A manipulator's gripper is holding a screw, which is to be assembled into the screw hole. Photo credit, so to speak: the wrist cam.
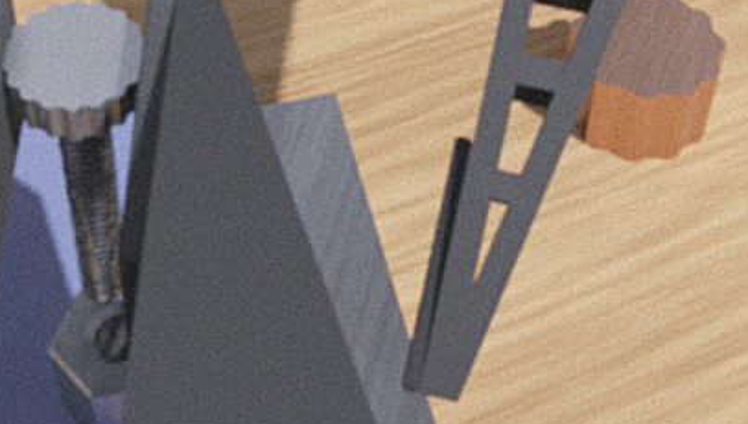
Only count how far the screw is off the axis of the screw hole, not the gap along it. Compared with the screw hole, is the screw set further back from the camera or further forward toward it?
Further back

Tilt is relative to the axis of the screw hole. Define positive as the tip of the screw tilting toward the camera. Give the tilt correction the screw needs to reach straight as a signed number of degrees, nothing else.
5

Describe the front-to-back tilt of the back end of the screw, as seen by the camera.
Leaning toward the camera

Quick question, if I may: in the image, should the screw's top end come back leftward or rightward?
It should come back 3° leftward.
